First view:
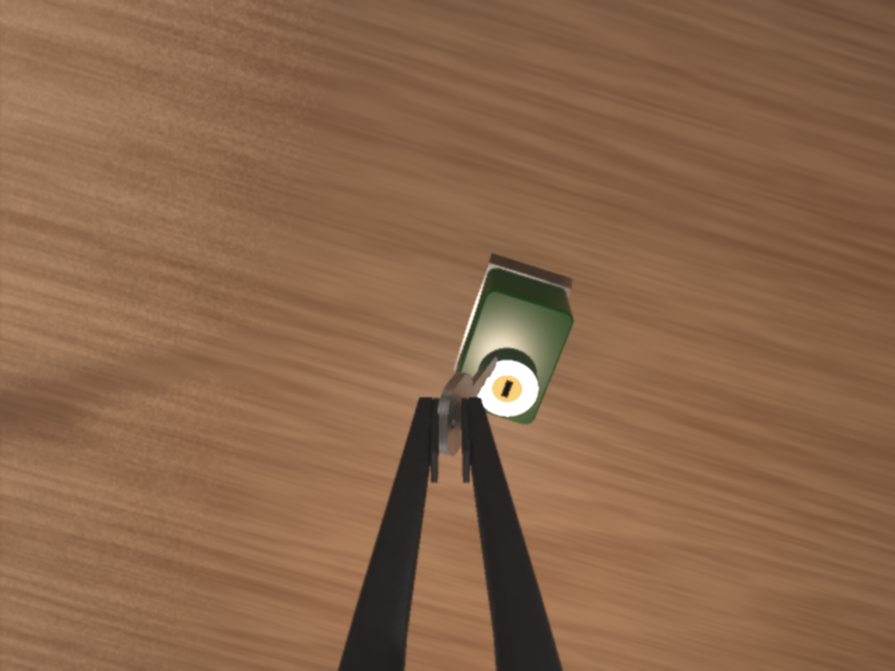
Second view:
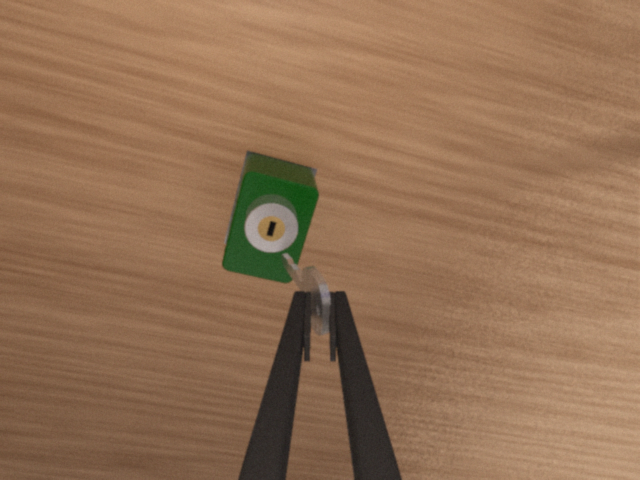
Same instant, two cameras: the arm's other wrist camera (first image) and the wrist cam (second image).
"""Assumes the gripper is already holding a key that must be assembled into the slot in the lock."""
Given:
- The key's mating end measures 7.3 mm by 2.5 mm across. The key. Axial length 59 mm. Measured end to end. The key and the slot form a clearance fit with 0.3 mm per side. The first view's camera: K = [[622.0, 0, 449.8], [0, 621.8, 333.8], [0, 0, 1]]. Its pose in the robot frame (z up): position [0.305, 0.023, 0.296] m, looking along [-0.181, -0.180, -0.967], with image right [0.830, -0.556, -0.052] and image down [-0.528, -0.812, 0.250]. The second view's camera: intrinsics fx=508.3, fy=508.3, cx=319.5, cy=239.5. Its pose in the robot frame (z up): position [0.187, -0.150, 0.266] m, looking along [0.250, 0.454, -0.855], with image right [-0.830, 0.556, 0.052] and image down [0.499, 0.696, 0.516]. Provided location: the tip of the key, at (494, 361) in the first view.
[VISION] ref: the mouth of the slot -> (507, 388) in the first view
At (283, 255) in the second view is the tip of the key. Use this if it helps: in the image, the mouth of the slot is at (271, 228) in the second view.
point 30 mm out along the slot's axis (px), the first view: (506, 424)
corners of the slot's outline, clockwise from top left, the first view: (506, 379), (513, 381), (507, 398), (500, 395)
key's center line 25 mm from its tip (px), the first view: (474, 387)
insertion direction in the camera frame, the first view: [0.09, -0.36, 0.93]
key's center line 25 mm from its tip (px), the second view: (299, 278)
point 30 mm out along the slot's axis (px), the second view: (271, 255)
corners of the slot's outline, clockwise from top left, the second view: (270, 220), (276, 222), (272, 236), (266, 235)
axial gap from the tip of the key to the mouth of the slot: 2.8 mm
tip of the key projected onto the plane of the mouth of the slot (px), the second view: (283, 253)
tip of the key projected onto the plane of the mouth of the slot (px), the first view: (494, 358)

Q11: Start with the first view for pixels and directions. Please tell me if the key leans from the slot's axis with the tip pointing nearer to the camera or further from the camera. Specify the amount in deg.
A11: 1° nearer

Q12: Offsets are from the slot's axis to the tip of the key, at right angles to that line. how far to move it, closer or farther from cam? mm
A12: farther, 13.5 mm

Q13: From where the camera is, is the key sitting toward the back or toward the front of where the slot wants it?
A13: front

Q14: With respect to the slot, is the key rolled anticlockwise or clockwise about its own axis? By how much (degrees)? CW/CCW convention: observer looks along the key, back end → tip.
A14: 17° anticlockwise

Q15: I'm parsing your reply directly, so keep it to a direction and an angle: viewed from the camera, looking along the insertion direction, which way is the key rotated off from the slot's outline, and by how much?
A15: counterclockwise 17°

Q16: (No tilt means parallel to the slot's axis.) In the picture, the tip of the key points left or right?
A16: right

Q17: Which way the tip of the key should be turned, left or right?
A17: It should be turned to the left.

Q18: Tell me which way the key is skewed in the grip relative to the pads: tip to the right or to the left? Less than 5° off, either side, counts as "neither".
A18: right

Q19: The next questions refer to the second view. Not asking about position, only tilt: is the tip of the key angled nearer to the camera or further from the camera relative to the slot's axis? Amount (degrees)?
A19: 1° further

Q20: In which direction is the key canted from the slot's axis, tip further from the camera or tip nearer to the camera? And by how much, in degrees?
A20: 1° further
